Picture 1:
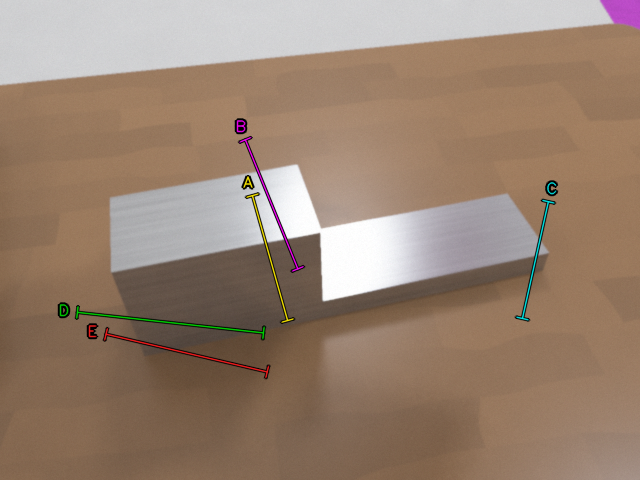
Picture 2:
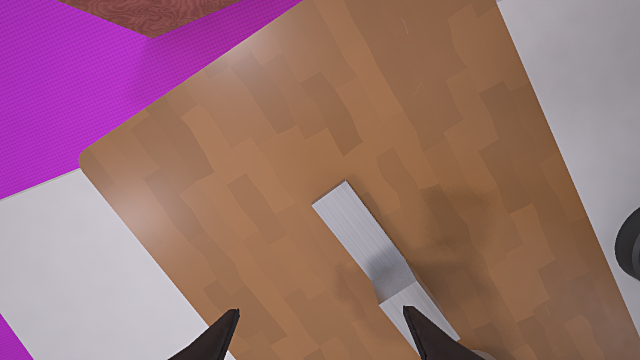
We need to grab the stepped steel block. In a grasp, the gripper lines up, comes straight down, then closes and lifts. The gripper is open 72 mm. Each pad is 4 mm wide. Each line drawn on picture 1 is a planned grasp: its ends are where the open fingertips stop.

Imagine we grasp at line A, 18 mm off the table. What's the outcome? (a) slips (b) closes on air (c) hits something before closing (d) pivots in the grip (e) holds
e
